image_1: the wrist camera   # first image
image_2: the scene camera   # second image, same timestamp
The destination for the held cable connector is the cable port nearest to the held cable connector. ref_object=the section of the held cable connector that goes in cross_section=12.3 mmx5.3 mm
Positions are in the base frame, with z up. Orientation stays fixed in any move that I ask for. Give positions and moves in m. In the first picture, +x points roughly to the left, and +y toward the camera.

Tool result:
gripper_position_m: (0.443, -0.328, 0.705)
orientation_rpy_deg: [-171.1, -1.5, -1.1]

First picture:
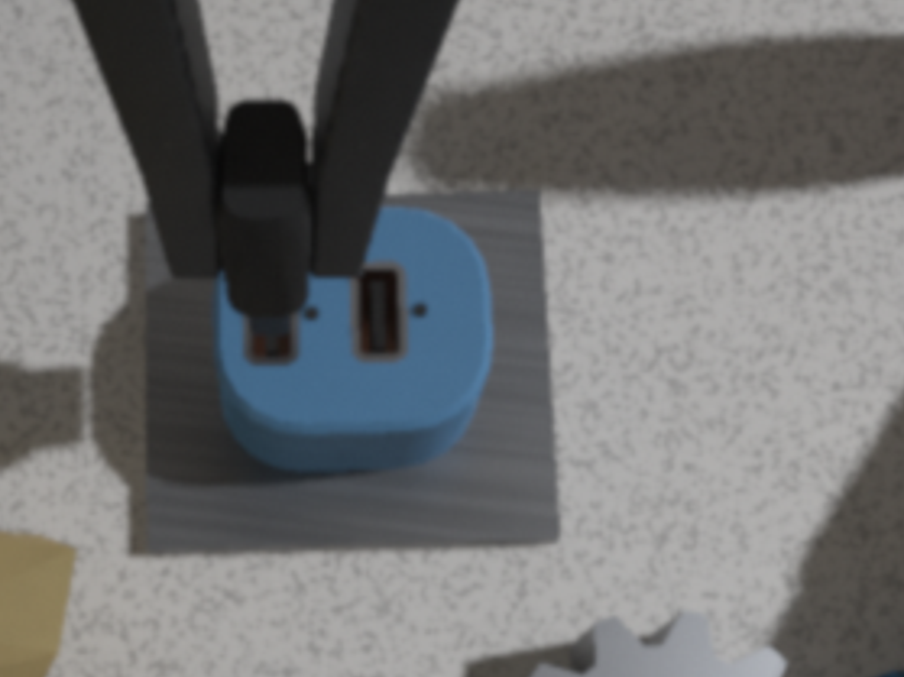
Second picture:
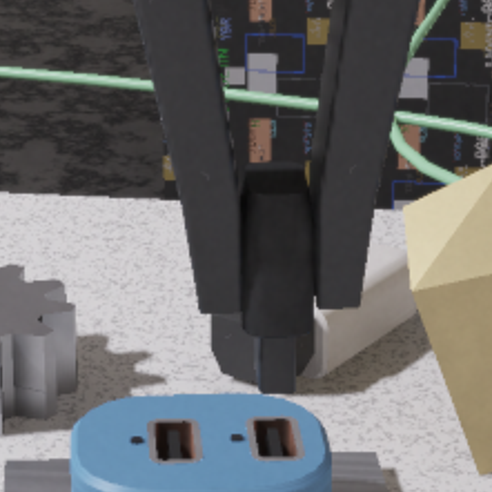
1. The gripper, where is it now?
(0.443, -0.328, 0.705)
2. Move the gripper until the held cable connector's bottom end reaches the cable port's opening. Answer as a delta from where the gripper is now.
(0.000, -0.001, -0.009)
